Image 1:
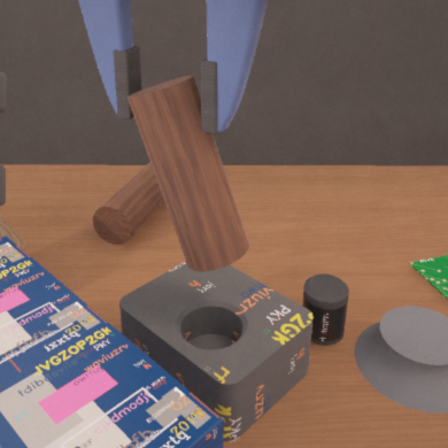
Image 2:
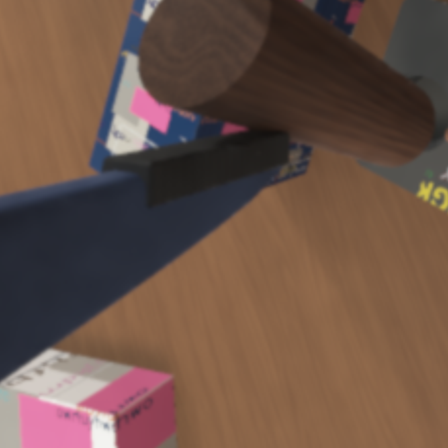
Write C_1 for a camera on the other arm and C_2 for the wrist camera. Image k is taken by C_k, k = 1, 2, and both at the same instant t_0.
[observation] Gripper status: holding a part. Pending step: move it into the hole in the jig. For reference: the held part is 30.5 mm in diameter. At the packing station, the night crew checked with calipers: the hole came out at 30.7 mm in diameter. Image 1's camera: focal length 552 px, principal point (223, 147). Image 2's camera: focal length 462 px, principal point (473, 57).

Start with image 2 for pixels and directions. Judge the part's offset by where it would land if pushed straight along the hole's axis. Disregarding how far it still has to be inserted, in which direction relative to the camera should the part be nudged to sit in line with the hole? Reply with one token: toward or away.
away
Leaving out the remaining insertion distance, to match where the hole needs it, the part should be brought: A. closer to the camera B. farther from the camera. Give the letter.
B
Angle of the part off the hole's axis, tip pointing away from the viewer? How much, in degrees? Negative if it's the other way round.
7
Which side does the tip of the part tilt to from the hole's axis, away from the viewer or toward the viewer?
away
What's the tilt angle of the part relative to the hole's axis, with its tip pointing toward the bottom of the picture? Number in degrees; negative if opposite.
19
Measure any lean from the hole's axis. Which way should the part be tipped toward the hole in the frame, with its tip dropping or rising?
rising
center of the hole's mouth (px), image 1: (211, 323)
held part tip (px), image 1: (218, 254)
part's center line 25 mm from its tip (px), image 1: (201, 206)
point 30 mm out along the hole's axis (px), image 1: (211, 272)
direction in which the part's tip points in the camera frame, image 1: [0.30, 0.93, 0.23]
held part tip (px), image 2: (395, 123)
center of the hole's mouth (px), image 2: (417, 111)
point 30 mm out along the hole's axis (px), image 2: (380, 121)
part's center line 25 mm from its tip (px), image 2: (359, 105)
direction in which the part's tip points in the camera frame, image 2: [0.29, 0.34, 0.90]
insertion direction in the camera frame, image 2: [0.33, -0.01, 0.94]
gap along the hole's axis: 34.4 mm
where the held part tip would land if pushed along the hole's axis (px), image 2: (434, 111)
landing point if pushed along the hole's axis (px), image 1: (218, 312)
